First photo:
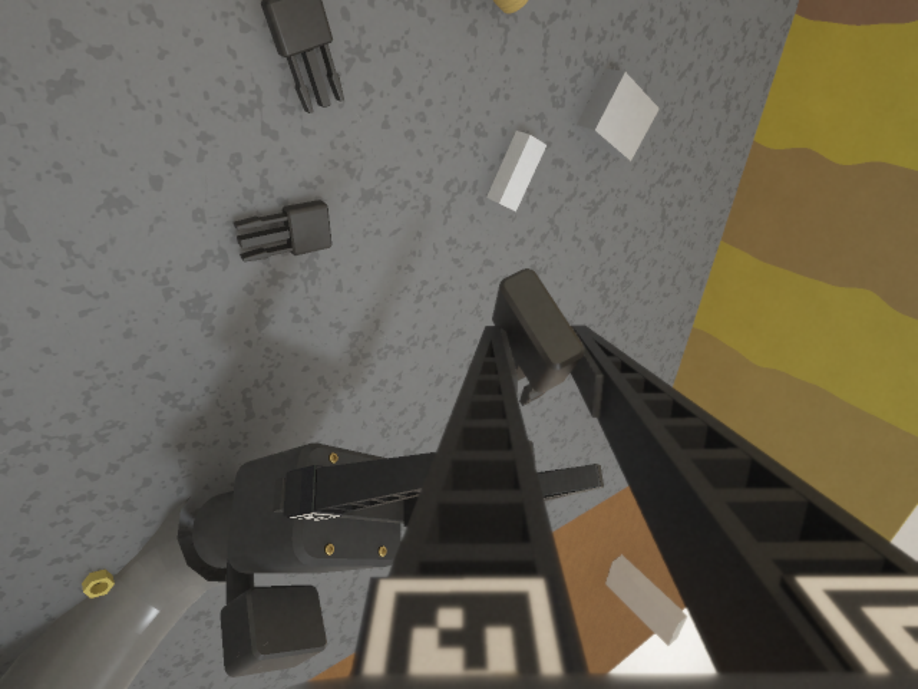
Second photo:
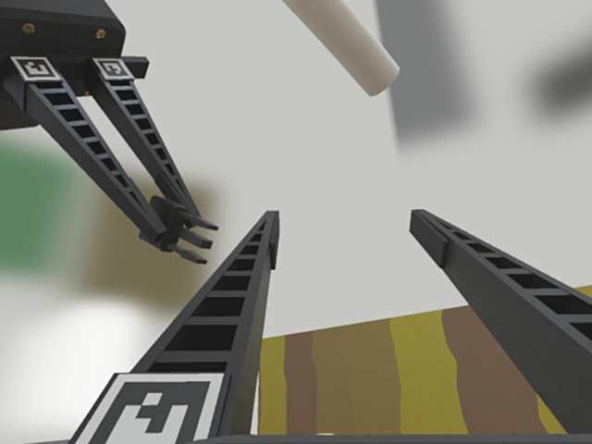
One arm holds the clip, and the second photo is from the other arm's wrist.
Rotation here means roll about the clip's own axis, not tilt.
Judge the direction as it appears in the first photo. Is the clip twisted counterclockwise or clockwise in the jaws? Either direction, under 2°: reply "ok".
counterclockwise

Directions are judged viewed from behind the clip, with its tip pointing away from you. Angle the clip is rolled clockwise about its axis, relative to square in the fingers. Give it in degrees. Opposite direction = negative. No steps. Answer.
-28

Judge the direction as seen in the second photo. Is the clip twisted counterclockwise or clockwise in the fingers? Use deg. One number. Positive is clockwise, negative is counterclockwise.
28

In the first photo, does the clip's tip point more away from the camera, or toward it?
away

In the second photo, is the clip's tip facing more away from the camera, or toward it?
toward
